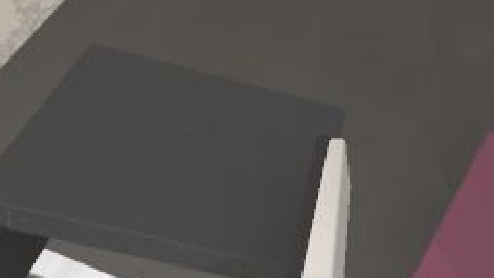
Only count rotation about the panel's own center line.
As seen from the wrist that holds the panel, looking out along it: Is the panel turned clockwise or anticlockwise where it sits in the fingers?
Clockwise
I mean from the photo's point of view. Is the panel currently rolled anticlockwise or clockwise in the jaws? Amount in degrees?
Clockwise, 18°
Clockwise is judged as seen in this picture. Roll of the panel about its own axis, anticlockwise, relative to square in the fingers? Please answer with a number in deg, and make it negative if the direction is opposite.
-18
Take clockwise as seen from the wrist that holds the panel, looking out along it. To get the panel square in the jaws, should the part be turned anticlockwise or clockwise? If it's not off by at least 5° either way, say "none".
Anticlockwise
